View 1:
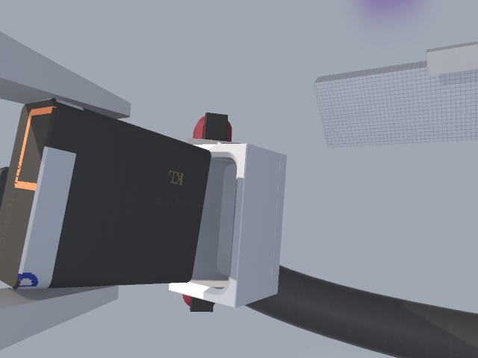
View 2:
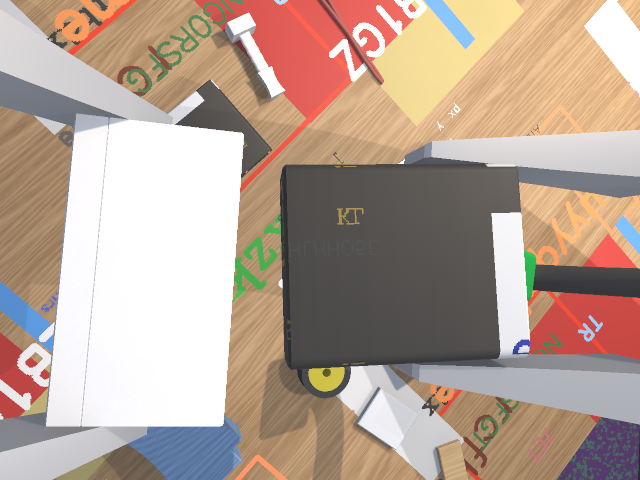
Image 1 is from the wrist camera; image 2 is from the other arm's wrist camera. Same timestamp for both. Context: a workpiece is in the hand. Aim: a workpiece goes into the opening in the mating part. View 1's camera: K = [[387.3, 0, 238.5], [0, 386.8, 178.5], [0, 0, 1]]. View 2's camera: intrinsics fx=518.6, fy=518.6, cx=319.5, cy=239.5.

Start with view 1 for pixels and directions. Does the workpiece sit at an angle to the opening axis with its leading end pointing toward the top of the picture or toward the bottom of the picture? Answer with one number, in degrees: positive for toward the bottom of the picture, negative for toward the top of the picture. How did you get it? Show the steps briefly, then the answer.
Leading end at (183, 212)
50 mm back along its center line: (57, 194)
If it were straight, that would be at (64, 211)
The difference has a component of 17.3 px toward the top of the picture
At about 3.52 px/mm, that's 17.3 / 3.52 = 4.9 mm
Its rear end leans asin(4.9 / 50) = 6° that way, so its leading end points toward the bottom of the picture
=> 6
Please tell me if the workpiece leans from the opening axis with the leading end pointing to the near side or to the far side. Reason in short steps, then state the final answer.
Leading end at (183, 212)
50 mm back along its center line: (57, 194)
If it were straight, that would be at (64, 211)
The difference has a component of 9.2 px to the far side
At about 2.05 px/mm, that's 9.2 / 2.05 = 4.5 mm
Its rear end leans asin(4.5 / 50) = 5° that way, so its leading end points to the near side
=> near side
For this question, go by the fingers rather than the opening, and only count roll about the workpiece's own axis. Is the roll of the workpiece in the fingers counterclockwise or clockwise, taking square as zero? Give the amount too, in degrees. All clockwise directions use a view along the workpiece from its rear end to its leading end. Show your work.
Across its leading end, its midline runs from (173, 276) to (193, 151)
Square in the fingers, that would run from (175, 276) to (191, 151)
So it's rolled about 3° clockwise
=> clockwise, 3°
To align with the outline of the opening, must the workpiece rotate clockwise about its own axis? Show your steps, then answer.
Across its leading end, its midline runs from (173, 276) to (193, 151)
Matched to the opening, that would run from (174, 276) to (192, 151)
So it's rolled about 2° clockwise
=> no
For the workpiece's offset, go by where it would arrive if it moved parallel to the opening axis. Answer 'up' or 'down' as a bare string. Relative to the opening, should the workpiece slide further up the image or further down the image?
down
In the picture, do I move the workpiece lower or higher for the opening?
Move it lower in the picture.
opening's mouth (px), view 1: (205, 220)
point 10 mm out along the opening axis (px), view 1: (189, 221)
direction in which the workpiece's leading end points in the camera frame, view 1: [0.62, 0.17, 0.76]
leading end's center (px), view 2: (283, 267)
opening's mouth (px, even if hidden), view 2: (230, 276)
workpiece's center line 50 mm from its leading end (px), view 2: (469, 261)
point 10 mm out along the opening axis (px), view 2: (269, 278)
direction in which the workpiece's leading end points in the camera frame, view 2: [-0.99, 0.02, -0.12]
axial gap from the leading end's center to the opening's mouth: 13.4 mm
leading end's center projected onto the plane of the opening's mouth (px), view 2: (231, 263)
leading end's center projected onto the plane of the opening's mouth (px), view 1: (205, 213)
